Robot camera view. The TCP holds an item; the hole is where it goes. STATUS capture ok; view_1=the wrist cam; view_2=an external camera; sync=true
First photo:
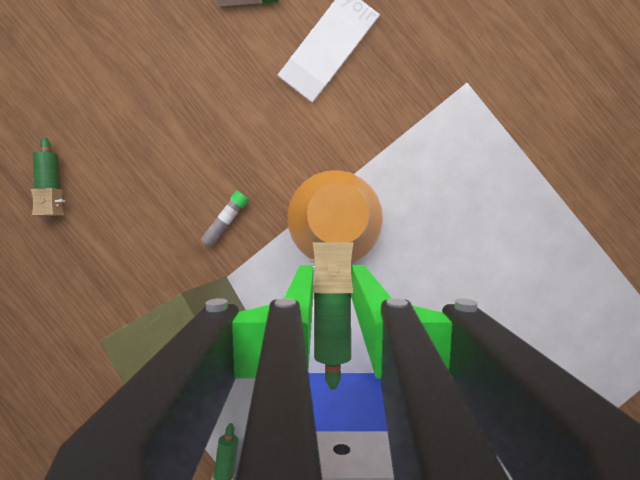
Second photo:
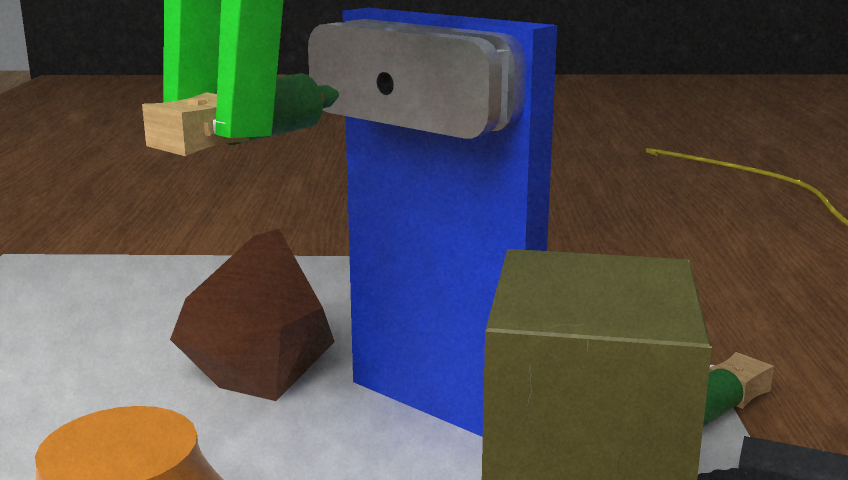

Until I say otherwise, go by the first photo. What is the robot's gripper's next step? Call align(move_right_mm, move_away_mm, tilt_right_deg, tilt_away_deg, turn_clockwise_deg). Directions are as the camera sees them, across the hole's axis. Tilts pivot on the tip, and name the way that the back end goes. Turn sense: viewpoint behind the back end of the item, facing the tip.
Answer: align(3.3, 1.0, 0, 0, 0)
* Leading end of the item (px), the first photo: x=332, y=388
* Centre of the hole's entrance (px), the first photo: x=341, y=449
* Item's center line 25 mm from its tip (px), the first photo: x=332, y=321
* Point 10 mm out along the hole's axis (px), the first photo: x=341, y=422
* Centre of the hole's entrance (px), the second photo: x=385, y=83
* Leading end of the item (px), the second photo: x=335, y=94
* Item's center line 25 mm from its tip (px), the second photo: x=263, y=108
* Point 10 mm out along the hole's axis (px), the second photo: x=360, y=88
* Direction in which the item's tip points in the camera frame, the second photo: [0.64, -0.26, 0.72]
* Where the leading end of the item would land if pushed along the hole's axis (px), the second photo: x=393, y=82
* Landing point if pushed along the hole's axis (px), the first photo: x=332, y=450
